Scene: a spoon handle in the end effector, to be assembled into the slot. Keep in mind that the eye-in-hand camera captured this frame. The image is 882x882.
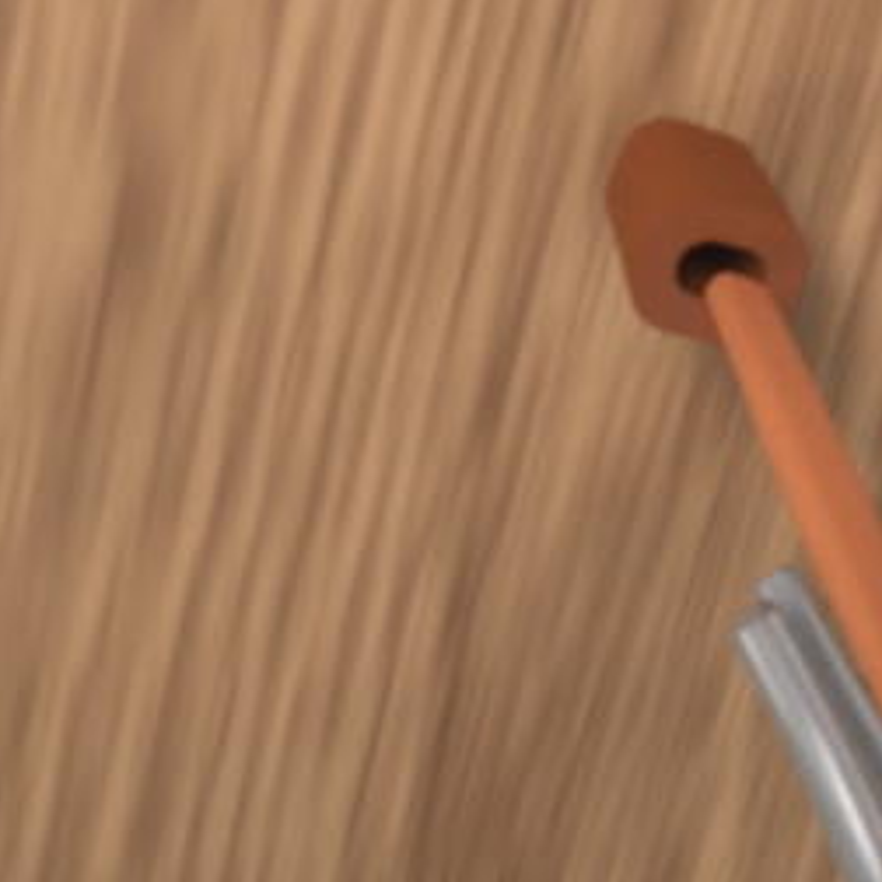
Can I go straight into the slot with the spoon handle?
Yes. It's lined up and straight, so push it straight in.
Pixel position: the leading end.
(733, 284)
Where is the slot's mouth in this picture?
(721, 273)
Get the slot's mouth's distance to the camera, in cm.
19.8 cm
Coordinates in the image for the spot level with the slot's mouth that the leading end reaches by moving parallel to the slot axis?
(727, 270)
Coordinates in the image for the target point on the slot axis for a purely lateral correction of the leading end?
(727, 287)
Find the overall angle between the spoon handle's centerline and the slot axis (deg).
0
